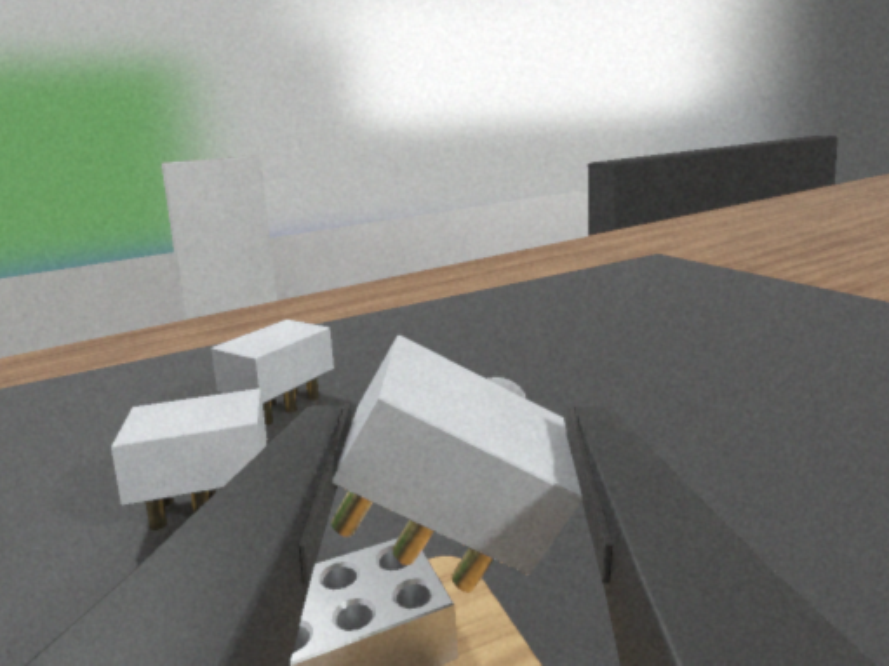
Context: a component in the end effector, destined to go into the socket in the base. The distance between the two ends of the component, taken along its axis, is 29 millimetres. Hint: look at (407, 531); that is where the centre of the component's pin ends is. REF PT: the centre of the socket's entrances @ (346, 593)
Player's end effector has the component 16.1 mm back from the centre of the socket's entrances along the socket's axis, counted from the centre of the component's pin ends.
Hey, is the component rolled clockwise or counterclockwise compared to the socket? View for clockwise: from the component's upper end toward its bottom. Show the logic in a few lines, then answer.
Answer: Across its bottom, its midline runs from (342, 500) to (471, 561)
Matched to the socket, that would run from (341, 523) to (466, 538)
So it's rolled about 24° clockwise
Answer: clockwise

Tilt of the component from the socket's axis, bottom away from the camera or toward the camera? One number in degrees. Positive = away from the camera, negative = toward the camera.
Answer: +11

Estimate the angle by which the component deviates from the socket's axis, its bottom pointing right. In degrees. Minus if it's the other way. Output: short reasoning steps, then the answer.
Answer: Bottom at (407, 531)
20 mm back along its center line: (458, 449)
If it were straight, that would be at (399, 433)
The difference has a component of 55.3 px right
At about 5.53 px/mm, that's 55.3 / 5.53 = 10.0 mm
Its upper end leans asin(10.0 / 20) = 30° that way, so its bottom points left
Answer: -30

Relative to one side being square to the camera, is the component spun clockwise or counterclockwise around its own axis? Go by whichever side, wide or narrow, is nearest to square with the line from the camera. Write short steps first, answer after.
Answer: Across its bottom, its midline runs from (342, 500) to (471, 561)
Square to the camera, that would run from (348, 489) to (468, 574)
So it's rolled about 15° counterclockwise
Answer: counterclockwise

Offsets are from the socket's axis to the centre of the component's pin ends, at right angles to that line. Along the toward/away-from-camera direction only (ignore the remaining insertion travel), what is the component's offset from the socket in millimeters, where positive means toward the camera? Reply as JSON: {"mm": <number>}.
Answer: {"mm": 6.5}

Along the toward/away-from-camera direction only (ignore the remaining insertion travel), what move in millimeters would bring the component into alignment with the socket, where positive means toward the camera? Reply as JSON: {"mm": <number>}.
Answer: {"mm": -6.5}

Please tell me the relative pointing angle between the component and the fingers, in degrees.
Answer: 92

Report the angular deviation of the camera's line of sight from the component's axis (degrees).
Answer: 53

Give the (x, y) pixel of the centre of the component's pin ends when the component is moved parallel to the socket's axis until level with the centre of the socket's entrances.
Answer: (413, 605)

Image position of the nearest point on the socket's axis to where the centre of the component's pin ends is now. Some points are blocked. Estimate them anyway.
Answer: (339, 521)

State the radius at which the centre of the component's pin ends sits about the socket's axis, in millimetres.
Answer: 14.2
